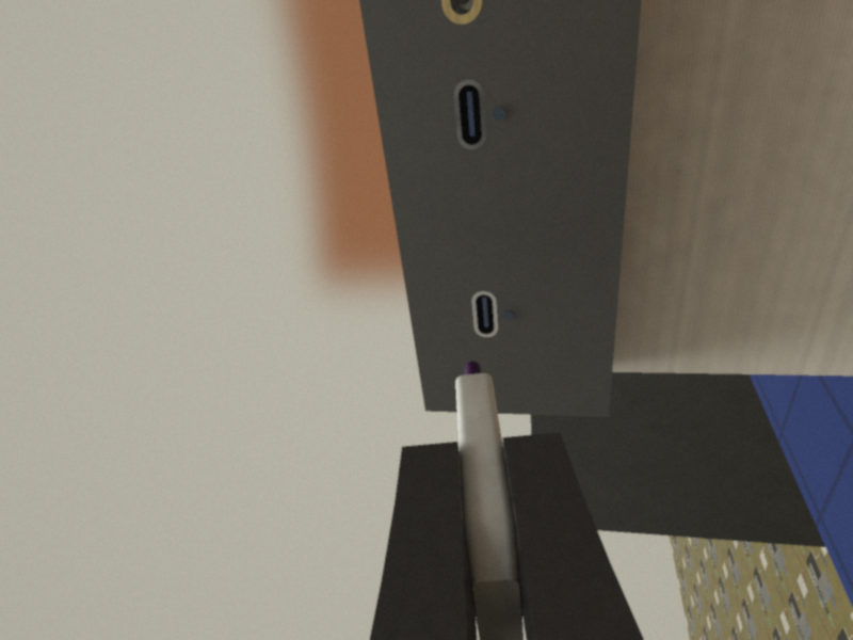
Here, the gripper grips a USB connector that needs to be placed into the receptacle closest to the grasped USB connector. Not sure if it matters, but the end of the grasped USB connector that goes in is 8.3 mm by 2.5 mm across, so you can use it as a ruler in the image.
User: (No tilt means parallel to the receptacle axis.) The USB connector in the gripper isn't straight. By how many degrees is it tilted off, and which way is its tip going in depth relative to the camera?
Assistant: 8°, tip away from the camera

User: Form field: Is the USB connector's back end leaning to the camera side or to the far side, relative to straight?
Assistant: The back end leans 8° to the camera side.

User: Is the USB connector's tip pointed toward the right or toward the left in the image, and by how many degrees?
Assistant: Toward the left, 8°
